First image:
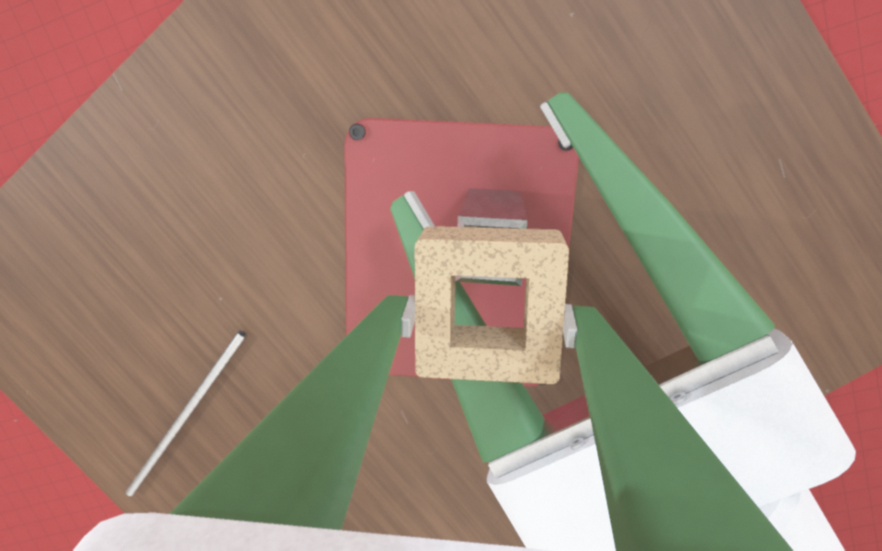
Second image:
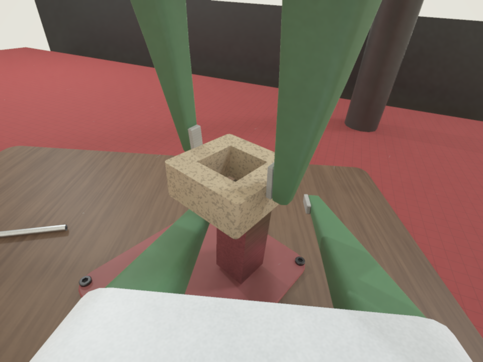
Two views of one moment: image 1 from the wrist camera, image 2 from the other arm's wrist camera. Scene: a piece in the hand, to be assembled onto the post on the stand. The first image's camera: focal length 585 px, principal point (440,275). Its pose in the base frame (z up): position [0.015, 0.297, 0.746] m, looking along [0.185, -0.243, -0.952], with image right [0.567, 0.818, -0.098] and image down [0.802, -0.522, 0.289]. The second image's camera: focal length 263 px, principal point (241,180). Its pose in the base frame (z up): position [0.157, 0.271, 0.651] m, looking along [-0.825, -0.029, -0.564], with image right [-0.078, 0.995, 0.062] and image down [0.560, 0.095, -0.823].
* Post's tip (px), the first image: (490,253)
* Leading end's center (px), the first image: (489,293)
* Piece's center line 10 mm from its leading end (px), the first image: (489,304)
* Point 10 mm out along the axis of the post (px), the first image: (489,262)
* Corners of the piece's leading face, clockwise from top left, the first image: (423,225), (562,229), (553,358), (423,352)
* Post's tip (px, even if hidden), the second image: (246,186)
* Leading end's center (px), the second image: (231,194)
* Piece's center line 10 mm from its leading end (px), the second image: (232,175)
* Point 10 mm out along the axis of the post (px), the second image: (248,169)
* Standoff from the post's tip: 2.1 mm
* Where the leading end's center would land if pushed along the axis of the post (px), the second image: (231,197)
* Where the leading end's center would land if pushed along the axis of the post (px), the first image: (490,291)
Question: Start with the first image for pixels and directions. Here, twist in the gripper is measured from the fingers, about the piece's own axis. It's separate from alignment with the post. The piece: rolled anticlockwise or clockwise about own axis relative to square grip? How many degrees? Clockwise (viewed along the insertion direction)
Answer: 1° anticlockwise
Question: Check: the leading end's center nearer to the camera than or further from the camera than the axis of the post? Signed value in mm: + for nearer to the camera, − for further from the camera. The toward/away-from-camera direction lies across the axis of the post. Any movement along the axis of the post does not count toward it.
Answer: -12.0
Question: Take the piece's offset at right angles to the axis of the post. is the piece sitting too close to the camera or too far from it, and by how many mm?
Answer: too far from the camera, 12.0 mm
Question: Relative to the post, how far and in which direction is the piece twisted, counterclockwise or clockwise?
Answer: It's twisted 2° counterclockwise.
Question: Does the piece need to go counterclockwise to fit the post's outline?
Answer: No
